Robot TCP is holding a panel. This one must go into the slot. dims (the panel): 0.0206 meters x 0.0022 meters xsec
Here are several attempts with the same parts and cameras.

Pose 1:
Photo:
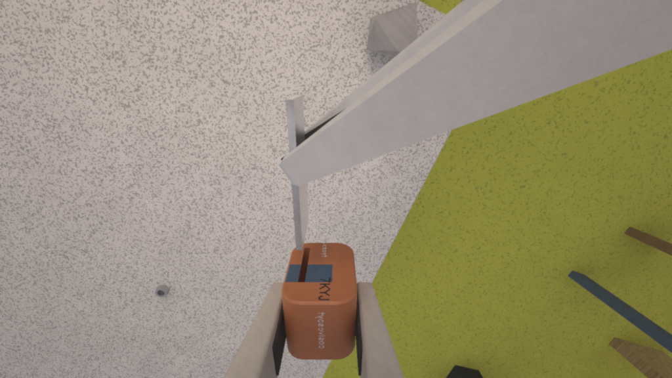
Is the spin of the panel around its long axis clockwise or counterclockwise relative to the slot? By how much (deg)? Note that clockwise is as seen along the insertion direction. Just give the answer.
0 deg

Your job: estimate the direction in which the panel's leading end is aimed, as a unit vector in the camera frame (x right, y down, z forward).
[0.00, 0.93, 0.38]

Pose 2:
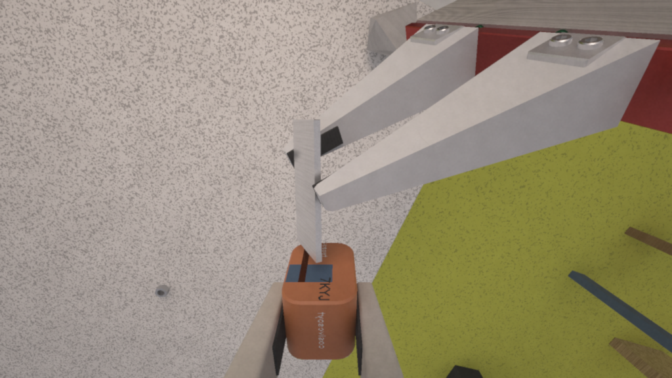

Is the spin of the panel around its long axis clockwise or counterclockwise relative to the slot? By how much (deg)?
counterclockwise, 27 deg

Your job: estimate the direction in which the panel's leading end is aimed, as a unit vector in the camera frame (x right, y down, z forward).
[0.00, 0.97, 0.25]

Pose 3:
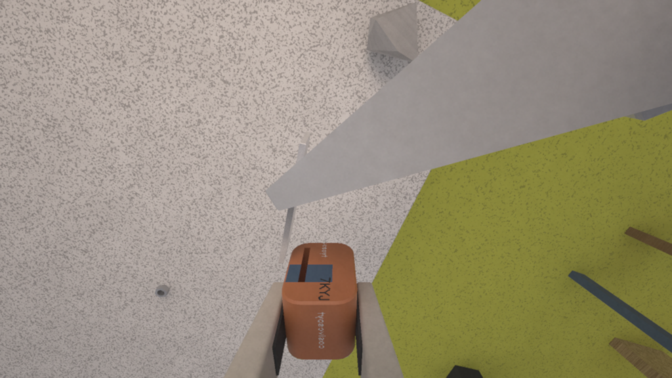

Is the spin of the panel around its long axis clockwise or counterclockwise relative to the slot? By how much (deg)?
counterclockwise, 1 deg

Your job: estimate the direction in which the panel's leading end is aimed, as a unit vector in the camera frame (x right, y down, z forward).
[-0.22, 0.90, 0.36]

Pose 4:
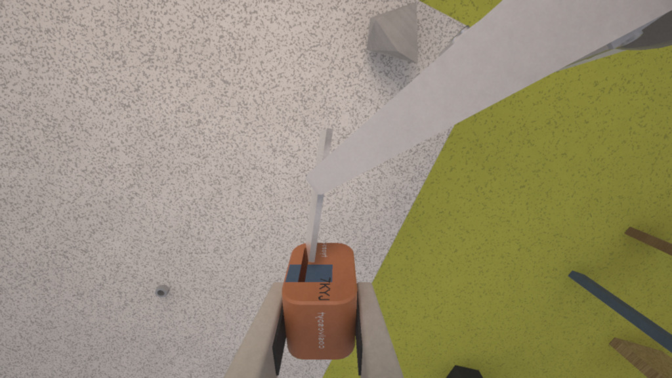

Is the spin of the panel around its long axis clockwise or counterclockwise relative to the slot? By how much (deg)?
counterclockwise, 9 deg

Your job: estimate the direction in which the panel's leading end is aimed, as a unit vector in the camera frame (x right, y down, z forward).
[-0.14, 0.98, 0.14]

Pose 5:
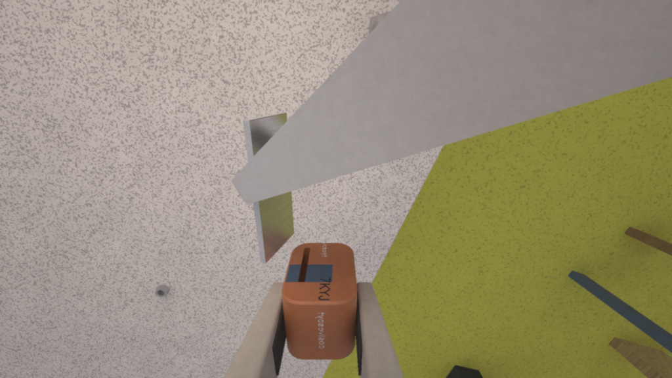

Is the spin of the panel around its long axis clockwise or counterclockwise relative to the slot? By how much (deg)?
clockwise, 20 deg

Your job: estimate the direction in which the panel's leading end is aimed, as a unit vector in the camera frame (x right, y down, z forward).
[-0.01, 0.93, 0.38]

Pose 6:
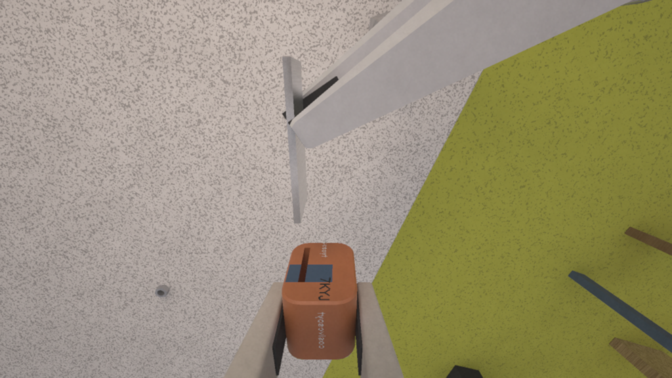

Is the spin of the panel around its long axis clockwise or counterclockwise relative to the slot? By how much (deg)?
0 deg

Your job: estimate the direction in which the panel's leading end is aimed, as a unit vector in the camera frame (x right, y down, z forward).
[0.00, 0.93, 0.38]

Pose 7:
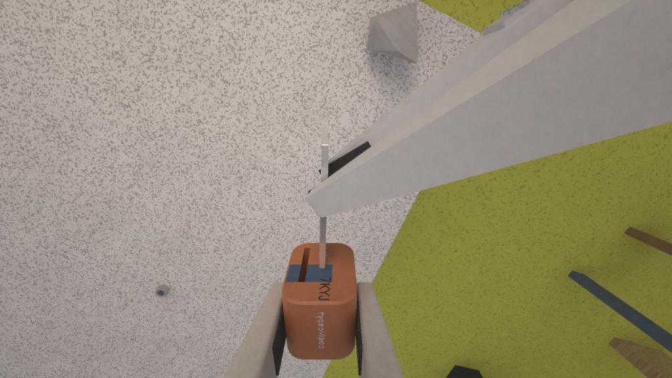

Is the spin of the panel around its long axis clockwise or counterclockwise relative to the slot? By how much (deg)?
counterclockwise, 3 deg

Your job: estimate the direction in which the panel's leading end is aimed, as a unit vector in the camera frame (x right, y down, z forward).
[-0.05, 0.90, 0.43]

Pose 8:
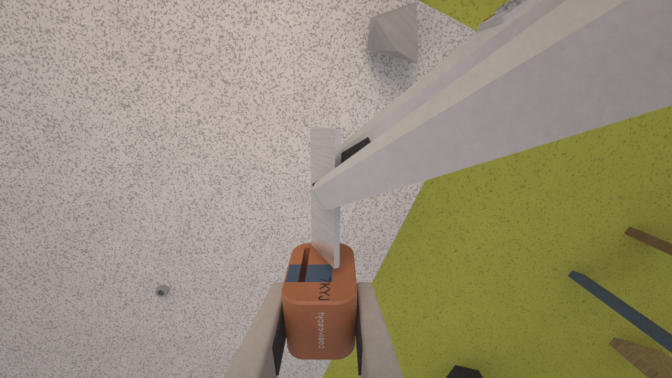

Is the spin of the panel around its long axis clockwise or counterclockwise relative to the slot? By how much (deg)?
counterclockwise, 28 deg

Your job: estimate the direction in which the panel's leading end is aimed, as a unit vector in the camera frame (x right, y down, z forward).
[-0.01, 0.97, 0.24]
